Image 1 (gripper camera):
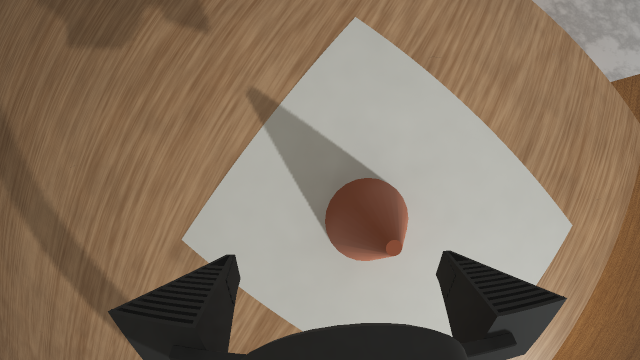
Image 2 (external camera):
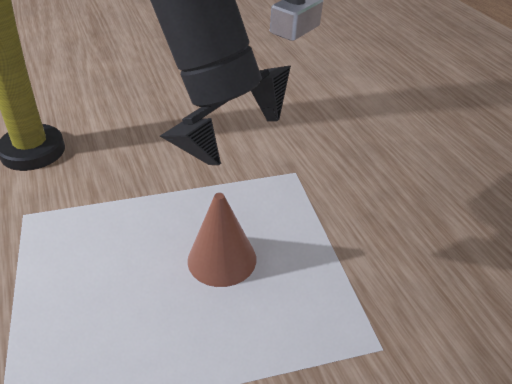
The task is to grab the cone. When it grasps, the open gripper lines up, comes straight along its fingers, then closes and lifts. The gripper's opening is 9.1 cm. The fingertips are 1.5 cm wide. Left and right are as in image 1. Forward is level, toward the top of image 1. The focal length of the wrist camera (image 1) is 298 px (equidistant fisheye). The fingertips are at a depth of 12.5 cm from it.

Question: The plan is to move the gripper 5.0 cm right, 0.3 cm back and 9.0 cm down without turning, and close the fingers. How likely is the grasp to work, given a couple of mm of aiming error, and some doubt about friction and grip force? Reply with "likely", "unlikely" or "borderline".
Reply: likely
